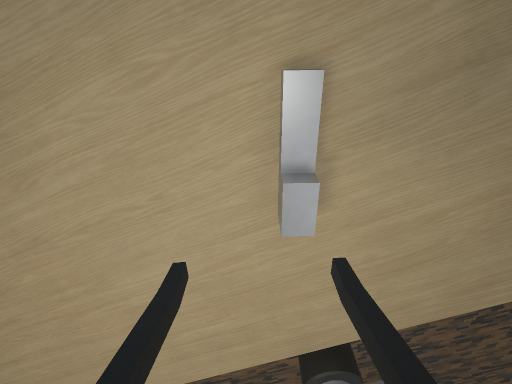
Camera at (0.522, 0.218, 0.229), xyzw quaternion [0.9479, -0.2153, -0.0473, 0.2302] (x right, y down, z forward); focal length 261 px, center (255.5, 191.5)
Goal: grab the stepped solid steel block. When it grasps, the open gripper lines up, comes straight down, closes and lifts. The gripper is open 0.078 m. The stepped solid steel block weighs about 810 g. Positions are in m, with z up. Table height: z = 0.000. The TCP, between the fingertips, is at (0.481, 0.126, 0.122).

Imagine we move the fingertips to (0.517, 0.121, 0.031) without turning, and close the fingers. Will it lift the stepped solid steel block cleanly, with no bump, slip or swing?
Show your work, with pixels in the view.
Open fingertips: (252, 180) and (346, 177)
Their height above the table: 0.031 m
Way in: clear.
The fingers overlap it by 0.007 m from their tips.
Width at the pads: 0.030 m
Once gripped, the pads press on it head-on.
Weight: about 810 g
Center of mass: (297, 169), 0.003 m horizontally from the middle of where it's gripped
The pads can hold that.
Answer: Yes.

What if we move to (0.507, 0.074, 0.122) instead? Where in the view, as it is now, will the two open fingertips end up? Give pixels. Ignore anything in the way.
(270, 313) and (400, 309)

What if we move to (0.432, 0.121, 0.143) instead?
(102, 336) and (253, 332)
